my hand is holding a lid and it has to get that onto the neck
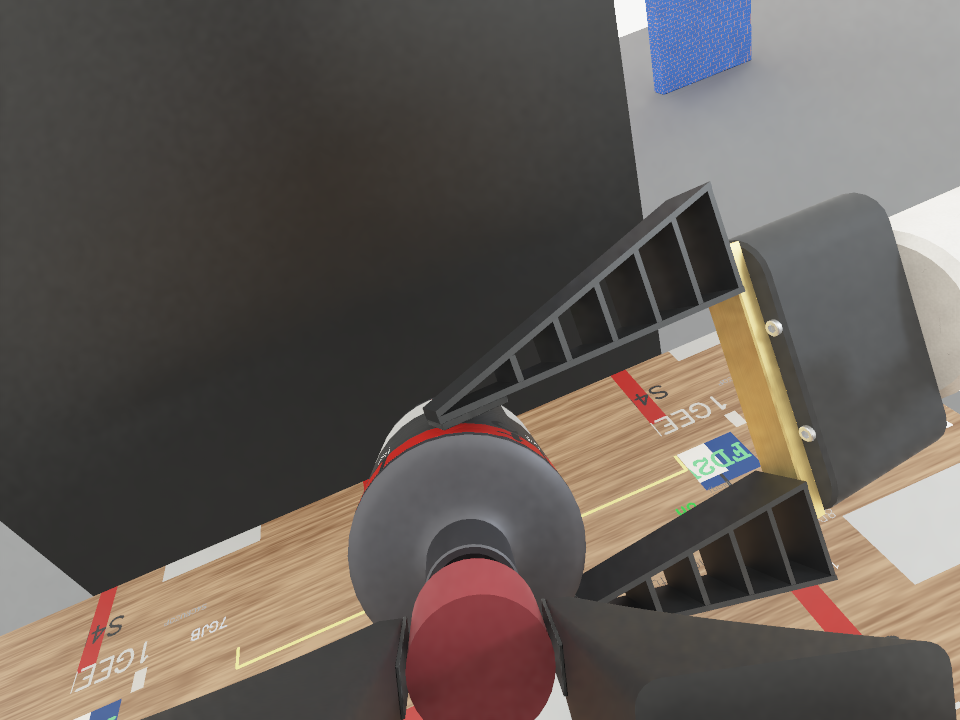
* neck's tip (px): x=473, y=591
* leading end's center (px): x=475, y=621
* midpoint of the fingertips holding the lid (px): x=476, y=629
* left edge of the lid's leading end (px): x=412, y=630
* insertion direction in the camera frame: [-0.07, -0.09, 0.99]
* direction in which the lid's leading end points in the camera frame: [-0.06, 0.00, 1.00]
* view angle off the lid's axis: 24°
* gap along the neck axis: 11.4 mm
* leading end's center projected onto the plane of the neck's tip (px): x=472, y=592
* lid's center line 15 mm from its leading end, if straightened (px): x=481, y=670

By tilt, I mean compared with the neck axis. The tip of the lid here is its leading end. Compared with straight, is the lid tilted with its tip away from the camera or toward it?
It's tilted with its tip away from the camera.

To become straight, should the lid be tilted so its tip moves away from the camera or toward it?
It should be tilted so its tip moves toward the camera.
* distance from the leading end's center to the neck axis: 0.2 mm
